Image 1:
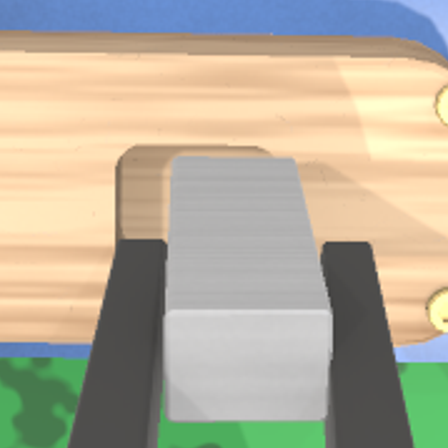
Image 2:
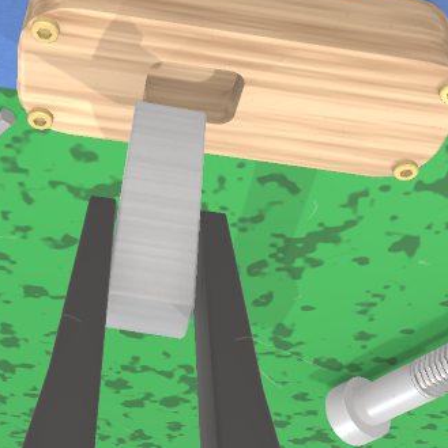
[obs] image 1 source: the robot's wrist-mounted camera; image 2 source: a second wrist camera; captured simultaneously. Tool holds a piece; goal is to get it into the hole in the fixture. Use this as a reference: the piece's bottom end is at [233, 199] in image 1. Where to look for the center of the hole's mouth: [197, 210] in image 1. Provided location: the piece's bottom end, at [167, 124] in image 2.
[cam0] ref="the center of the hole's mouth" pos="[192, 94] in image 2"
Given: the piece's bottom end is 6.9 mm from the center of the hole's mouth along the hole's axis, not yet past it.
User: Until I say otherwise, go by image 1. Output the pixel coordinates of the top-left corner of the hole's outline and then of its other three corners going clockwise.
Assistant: [114, 143], [281, 146], [278, 275], [115, 272]
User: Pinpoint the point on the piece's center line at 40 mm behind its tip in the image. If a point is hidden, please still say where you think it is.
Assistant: [245, 332]
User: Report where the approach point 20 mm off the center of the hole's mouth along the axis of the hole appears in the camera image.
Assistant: [191, 253]
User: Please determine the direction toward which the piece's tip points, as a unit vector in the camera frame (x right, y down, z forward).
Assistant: [-0.05, -0.28, 0.96]
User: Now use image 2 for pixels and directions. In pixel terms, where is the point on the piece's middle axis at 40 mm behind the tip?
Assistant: [150, 278]
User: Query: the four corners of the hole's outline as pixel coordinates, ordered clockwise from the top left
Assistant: [150, 58], [248, 73], [231, 126], [139, 113]
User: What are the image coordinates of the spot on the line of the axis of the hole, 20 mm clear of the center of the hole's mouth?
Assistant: [189, 165]
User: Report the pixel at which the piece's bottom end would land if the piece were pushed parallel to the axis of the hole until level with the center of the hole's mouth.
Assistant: [169, 101]
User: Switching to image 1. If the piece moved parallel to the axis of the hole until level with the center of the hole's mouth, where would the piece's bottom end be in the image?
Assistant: [234, 186]
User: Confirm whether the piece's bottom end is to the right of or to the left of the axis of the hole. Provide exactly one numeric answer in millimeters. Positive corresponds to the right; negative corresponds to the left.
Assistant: 4.6
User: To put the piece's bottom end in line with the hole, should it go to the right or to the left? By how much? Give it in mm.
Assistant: left, 4.6 mm
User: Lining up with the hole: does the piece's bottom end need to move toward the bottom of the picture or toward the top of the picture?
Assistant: down
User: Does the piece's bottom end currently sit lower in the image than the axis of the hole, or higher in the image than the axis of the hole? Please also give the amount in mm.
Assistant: higher, 3.0 mm
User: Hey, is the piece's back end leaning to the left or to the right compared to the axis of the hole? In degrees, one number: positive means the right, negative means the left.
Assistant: 2
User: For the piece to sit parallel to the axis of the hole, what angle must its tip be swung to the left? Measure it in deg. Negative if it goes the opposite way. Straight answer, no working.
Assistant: -2
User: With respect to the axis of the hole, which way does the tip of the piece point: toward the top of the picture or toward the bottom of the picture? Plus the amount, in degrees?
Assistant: up, 4°
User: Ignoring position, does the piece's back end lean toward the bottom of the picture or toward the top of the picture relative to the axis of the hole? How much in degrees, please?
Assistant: down, 4°
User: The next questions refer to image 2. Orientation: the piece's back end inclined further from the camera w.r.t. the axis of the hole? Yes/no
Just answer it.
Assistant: no
